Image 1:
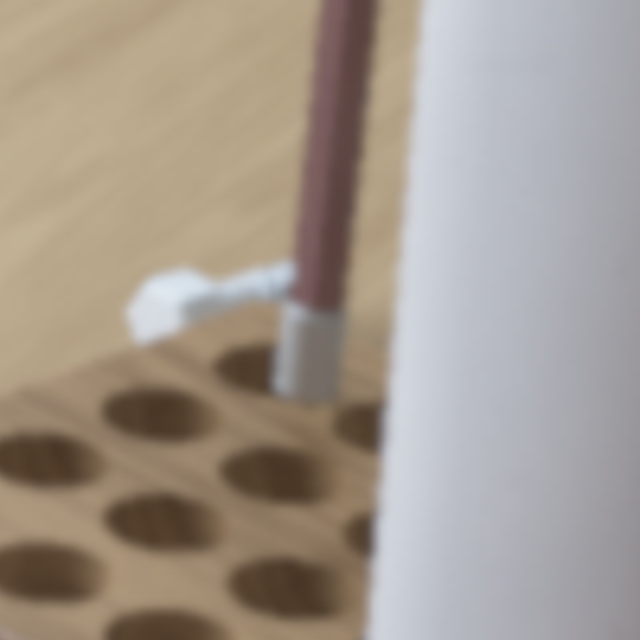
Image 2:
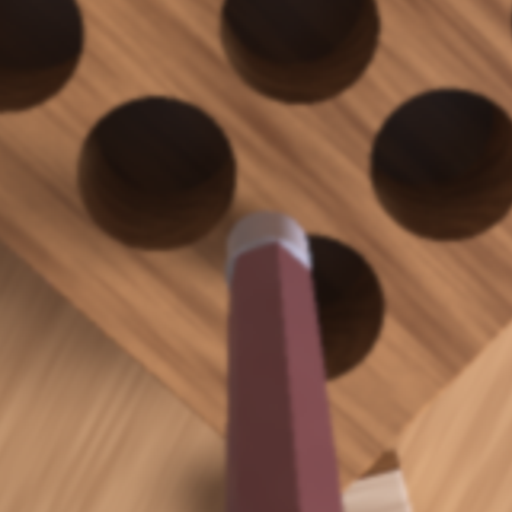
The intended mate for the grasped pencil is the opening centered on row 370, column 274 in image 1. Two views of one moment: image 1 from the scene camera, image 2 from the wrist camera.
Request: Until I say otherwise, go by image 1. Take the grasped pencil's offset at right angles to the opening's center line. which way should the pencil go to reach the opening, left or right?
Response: left

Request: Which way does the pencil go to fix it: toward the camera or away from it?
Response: Away from the camera, 6.4 mm.

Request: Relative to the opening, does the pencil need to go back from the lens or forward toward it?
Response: Back from the lens, 6.4 mm.

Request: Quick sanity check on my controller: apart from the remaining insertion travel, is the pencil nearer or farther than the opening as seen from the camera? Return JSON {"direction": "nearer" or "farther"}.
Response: {"direction": "nearer"}
